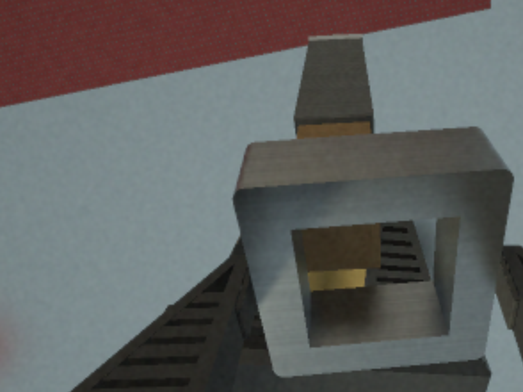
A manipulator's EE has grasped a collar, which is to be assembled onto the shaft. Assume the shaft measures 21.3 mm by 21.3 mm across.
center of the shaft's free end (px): [336, 240]
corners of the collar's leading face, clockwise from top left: [242, 142], [485, 125], [464, 303], [280, 319]
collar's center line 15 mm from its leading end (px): [376, 275]
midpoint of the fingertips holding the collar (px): [375, 264]
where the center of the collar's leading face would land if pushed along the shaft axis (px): [369, 227]
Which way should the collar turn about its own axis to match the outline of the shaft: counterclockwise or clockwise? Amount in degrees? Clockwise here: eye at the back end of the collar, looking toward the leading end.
0 deg
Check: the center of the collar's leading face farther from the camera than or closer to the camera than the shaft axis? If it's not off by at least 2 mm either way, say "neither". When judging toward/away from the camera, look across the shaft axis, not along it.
closer
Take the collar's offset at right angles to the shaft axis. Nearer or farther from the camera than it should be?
nearer
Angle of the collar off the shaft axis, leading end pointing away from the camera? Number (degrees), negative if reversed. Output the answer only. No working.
0
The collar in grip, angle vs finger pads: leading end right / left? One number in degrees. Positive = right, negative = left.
-4
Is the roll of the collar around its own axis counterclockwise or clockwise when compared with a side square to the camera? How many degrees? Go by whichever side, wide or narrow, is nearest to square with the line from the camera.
clockwise, 5 deg
